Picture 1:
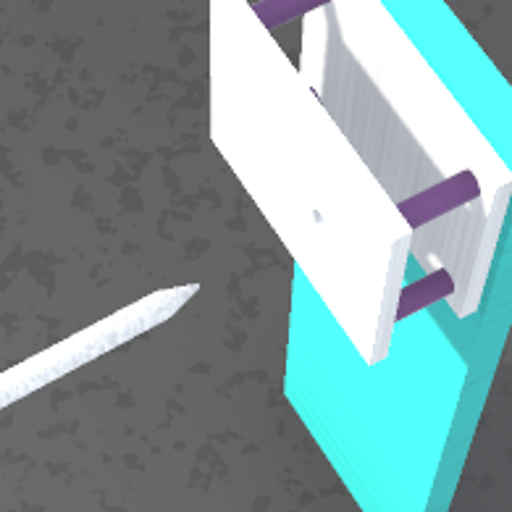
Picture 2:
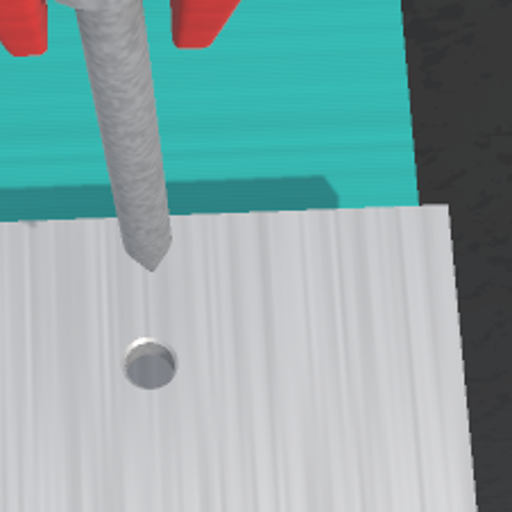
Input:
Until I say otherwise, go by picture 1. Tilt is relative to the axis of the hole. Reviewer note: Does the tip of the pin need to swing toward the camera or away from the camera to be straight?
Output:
The tip needs to swing 7° toward the camera.

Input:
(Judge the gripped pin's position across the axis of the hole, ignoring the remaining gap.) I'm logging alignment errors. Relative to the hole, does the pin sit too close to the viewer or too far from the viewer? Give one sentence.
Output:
It sits too close to the viewer.

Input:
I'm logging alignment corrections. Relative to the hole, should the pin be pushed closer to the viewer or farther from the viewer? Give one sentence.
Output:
It should be pushed farther from the viewer.

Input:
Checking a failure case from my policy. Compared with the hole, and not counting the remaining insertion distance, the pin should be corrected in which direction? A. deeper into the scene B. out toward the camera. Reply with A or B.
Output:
A
